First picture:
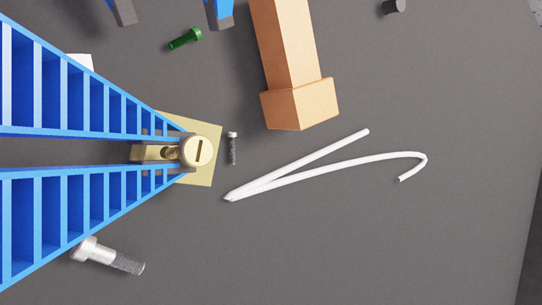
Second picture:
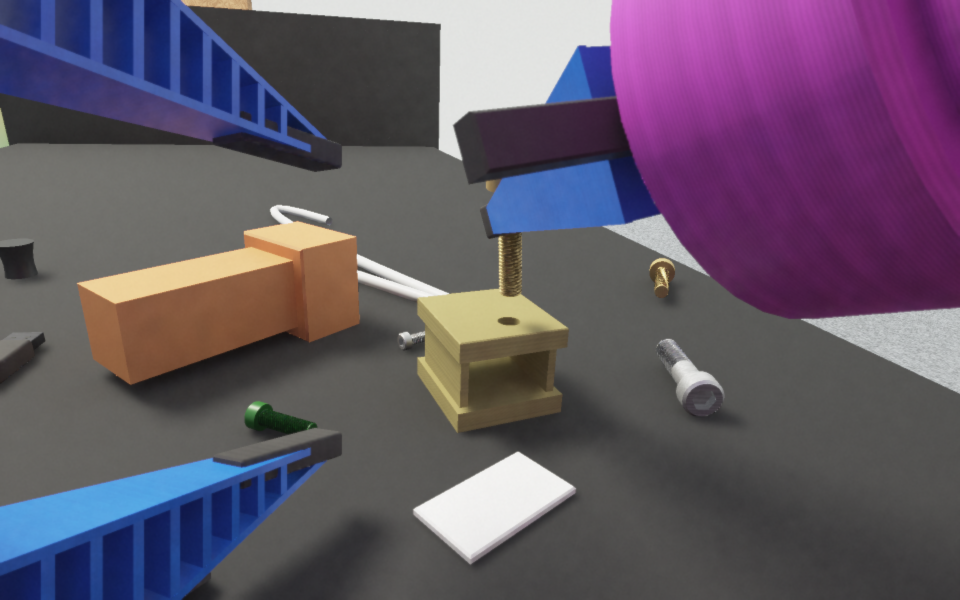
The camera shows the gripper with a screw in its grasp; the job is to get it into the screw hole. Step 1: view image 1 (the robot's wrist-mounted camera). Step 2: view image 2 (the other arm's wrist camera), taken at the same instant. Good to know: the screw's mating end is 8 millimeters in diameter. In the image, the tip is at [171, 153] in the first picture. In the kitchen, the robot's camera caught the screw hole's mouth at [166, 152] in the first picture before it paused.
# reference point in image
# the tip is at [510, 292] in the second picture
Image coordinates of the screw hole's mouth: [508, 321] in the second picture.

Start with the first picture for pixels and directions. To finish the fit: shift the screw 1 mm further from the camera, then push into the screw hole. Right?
No. Tilt the screw's back end 6° toward the bottom of the picture and 5° further from the camera, pivoting on its tip. Then make that move, and push it straight in.
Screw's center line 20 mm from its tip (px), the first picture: [182, 152]
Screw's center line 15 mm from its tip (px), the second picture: [510, 252]
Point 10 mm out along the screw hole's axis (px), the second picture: [510, 294]
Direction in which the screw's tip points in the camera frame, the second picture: [0.03, 0.89, 0.46]
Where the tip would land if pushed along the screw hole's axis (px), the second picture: [508, 322]
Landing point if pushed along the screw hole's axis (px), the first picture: [165, 151]
